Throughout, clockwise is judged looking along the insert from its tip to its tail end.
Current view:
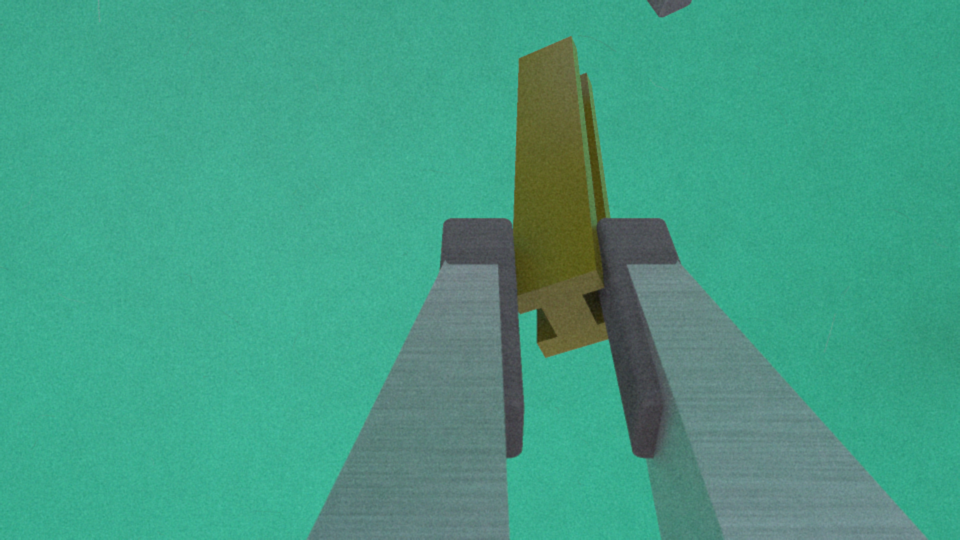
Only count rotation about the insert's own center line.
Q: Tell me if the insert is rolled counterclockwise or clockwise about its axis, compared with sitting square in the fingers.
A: clockwise
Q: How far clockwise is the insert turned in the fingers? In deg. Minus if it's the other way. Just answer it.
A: 26
